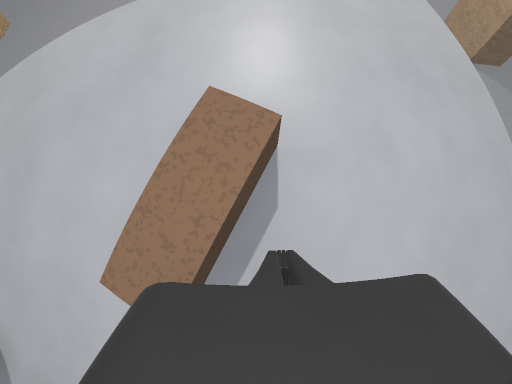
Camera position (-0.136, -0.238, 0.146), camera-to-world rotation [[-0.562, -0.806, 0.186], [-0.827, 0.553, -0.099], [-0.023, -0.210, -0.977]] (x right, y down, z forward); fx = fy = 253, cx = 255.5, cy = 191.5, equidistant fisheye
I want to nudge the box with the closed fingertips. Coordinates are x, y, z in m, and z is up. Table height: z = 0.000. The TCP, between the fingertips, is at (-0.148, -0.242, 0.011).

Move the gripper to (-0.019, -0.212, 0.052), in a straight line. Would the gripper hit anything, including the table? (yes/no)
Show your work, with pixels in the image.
Path of the gripper's tip: (280, 258) to (100, 80)
Height above the table: 0.011 m to 0.052 m
After 0.025 m, a finger hits the box at (221, 224).
Answer: yes

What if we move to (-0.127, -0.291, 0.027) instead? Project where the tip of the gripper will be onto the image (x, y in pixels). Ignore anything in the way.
(337, 168)

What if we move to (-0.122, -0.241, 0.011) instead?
(252, 219)
